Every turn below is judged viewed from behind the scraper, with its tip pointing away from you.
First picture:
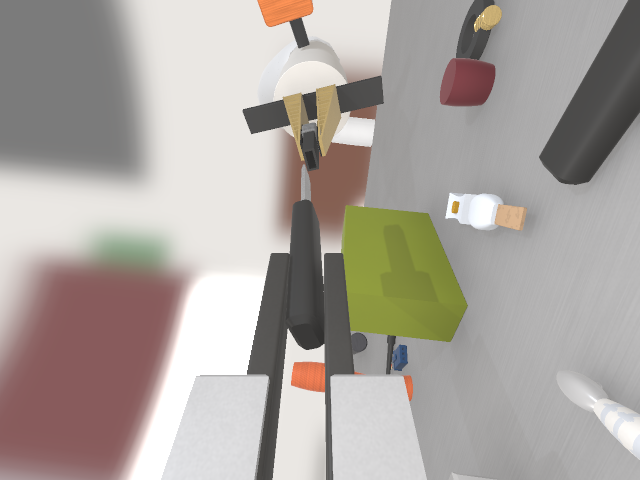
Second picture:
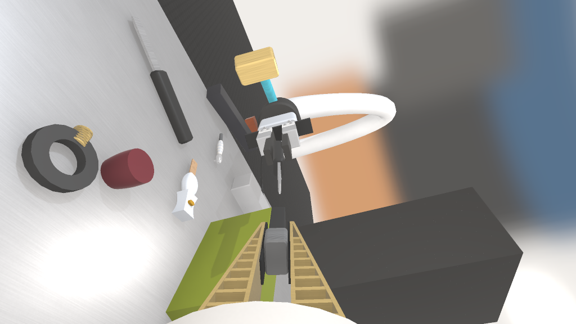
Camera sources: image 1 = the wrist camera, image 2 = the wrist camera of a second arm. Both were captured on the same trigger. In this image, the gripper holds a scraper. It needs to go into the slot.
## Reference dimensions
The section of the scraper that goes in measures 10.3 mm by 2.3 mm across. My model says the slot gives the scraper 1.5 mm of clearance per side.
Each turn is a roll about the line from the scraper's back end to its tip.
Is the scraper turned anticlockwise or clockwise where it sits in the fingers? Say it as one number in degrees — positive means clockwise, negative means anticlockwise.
-16

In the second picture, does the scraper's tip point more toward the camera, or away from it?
Toward
